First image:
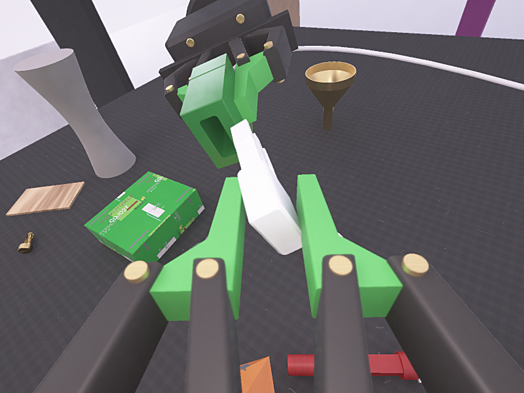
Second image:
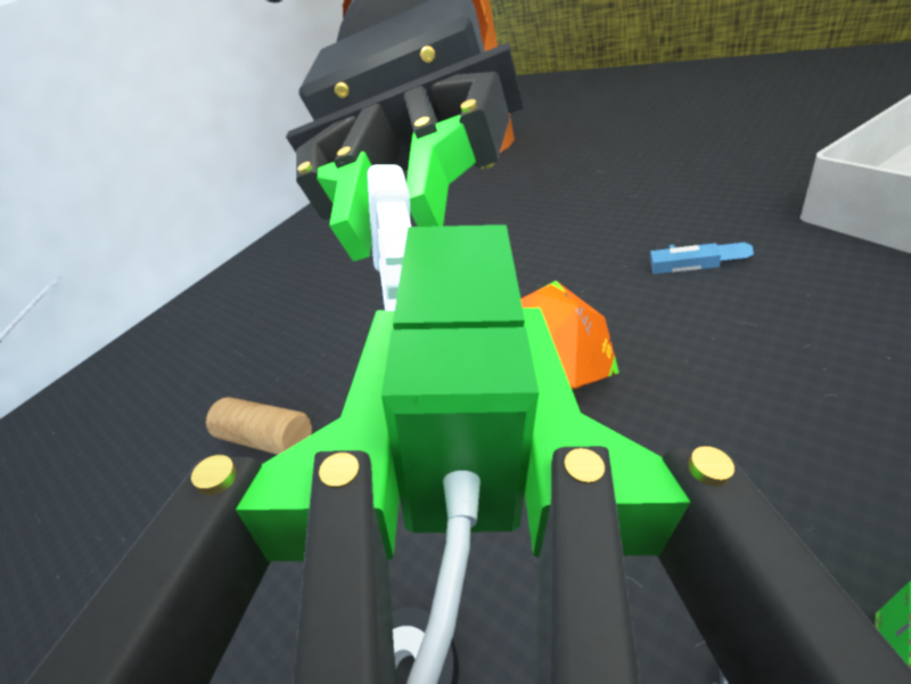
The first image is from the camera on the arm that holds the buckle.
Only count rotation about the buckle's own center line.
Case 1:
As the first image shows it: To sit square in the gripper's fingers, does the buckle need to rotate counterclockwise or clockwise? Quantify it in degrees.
24° clockwise
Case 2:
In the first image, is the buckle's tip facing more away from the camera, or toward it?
Away
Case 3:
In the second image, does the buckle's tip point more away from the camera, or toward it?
Toward
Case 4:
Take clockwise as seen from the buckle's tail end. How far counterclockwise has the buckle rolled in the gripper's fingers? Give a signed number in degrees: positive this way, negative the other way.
24
